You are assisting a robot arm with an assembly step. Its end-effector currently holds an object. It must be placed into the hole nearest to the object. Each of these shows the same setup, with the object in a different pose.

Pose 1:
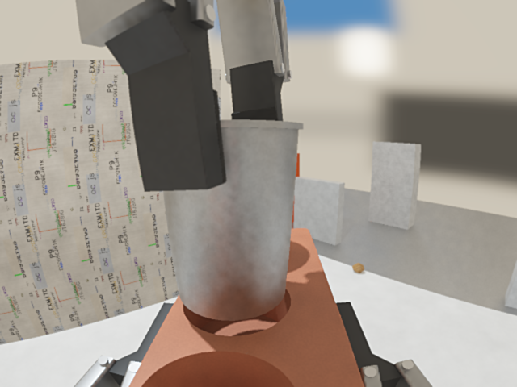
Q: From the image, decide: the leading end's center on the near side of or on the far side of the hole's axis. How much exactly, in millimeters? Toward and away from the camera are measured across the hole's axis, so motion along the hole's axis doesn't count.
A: near side, 3.5 mm
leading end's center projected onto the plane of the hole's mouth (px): [233, 304]

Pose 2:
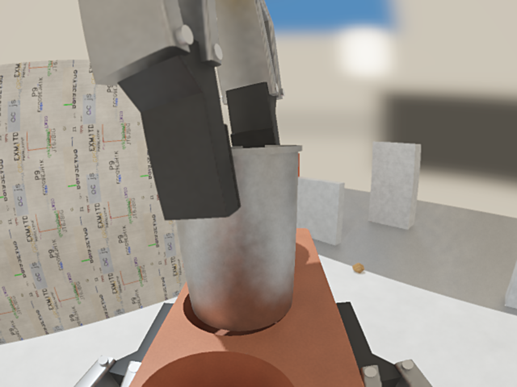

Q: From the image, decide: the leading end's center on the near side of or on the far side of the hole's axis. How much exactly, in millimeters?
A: near side, 0.3 mm
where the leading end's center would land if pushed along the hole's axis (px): [242, 300]

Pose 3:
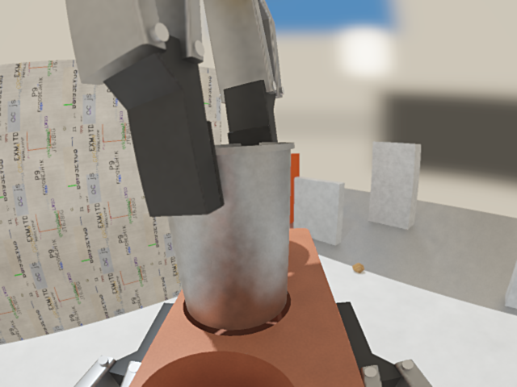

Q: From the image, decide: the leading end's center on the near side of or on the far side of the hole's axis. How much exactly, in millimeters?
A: 0.0 mm
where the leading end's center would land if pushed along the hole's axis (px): [236, 300]

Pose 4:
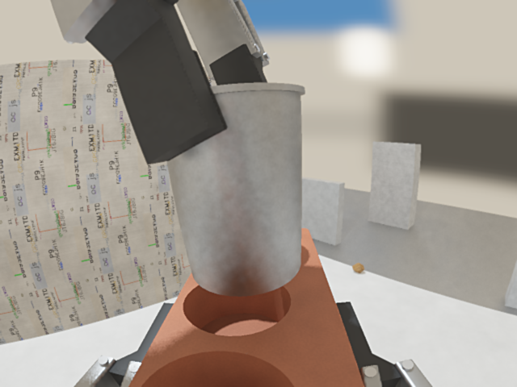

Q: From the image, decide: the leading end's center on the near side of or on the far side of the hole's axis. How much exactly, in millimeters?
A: near side, 2.2 mm
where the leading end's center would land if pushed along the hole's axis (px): [248, 302]

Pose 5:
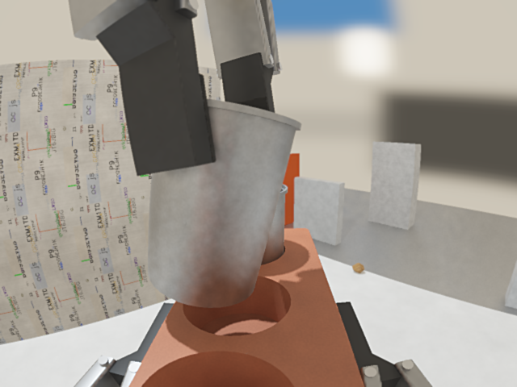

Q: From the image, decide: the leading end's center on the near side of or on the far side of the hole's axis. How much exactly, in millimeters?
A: near side, 1.6 mm
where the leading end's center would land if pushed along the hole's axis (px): [206, 305]

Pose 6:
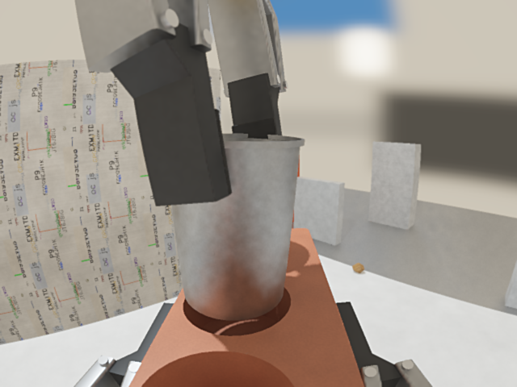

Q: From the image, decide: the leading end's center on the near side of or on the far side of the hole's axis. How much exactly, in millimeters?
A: far side, 3.2 mm
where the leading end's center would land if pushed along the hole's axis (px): [234, 296]

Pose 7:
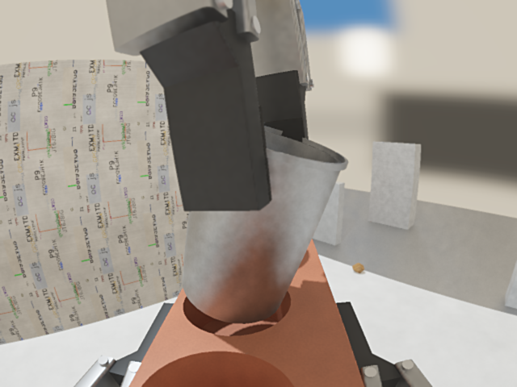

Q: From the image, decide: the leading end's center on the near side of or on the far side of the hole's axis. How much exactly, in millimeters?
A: far side, 1.3 mm
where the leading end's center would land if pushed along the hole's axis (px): [234, 298]

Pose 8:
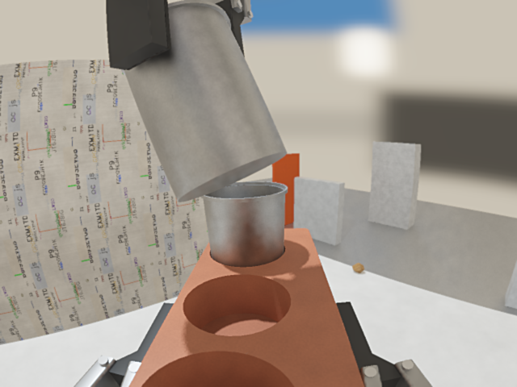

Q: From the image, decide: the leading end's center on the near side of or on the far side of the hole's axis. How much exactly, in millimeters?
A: near side, 1.4 mm
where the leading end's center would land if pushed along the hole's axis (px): [242, 301]
